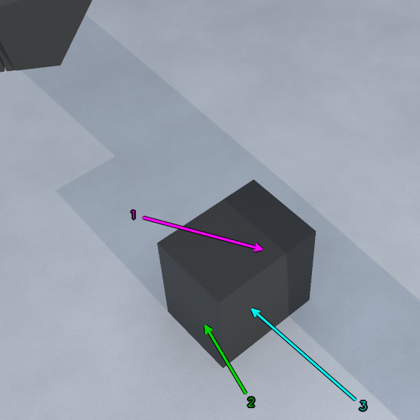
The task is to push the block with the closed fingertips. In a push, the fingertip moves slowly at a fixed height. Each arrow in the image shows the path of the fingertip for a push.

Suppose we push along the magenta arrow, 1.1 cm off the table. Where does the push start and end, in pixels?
From [143, 217] to [261, 249]

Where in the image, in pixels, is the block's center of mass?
[238, 273]

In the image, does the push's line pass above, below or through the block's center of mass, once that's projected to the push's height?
Above it

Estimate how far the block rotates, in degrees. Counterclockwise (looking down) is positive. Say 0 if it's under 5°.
-30
